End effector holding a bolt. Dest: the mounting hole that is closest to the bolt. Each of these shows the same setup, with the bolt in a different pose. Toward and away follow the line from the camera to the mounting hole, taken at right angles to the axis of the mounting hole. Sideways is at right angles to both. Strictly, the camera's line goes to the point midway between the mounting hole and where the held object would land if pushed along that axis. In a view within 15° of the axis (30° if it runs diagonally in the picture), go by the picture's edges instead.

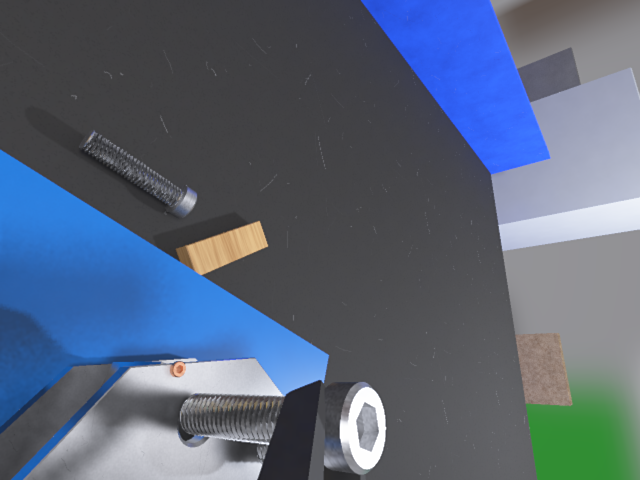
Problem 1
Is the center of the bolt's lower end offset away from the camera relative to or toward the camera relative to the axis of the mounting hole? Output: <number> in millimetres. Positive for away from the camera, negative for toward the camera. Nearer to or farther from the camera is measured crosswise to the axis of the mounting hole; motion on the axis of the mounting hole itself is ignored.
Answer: -4.1
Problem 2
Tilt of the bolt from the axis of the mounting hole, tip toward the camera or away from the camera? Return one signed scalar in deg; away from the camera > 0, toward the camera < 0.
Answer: -1
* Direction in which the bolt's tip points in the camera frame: [-0.80, 0.20, 0.56]

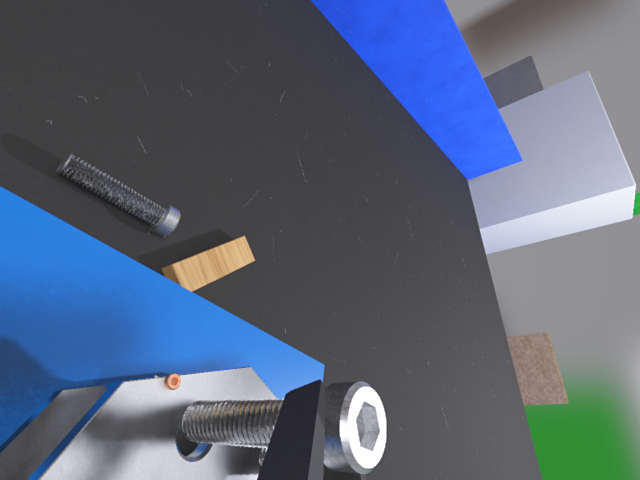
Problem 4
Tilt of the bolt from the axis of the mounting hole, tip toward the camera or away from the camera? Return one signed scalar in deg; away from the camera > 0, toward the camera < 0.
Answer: 0
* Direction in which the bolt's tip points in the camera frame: [-0.80, 0.24, 0.56]

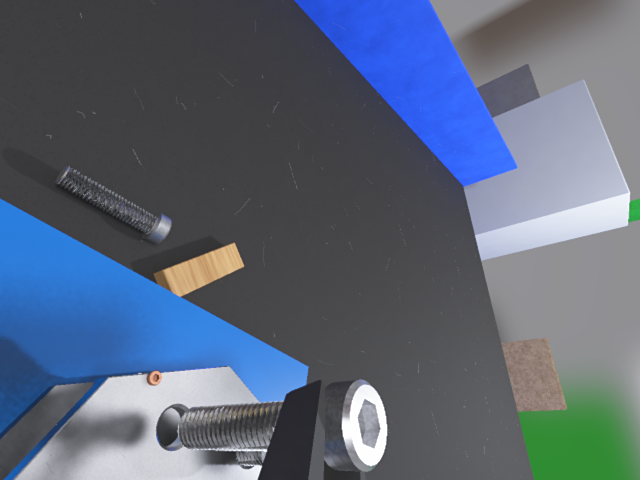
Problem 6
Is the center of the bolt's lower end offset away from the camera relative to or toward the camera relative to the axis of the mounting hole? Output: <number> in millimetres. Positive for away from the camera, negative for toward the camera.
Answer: -6.9
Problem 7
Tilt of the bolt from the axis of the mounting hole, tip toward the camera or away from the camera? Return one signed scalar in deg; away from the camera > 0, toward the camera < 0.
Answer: -1
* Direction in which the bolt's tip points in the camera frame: [-0.81, 0.27, 0.52]

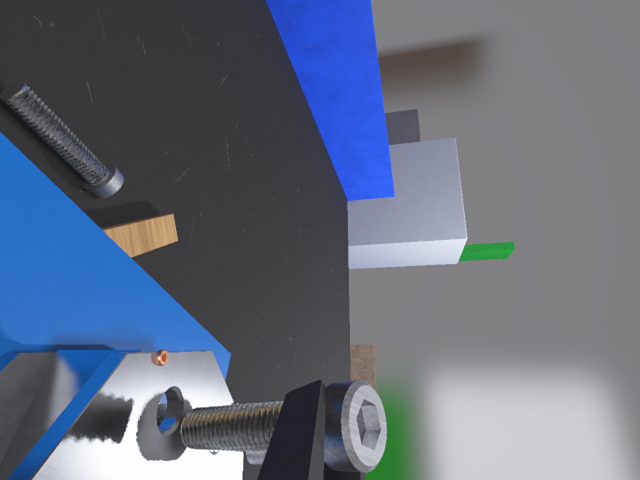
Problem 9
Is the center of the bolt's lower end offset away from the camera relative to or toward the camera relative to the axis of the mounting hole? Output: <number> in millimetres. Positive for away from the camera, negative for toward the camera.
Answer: -1.3
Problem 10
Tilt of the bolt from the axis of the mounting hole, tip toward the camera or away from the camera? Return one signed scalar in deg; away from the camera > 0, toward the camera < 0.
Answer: 24
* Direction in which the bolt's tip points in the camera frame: [-0.80, 0.27, 0.53]
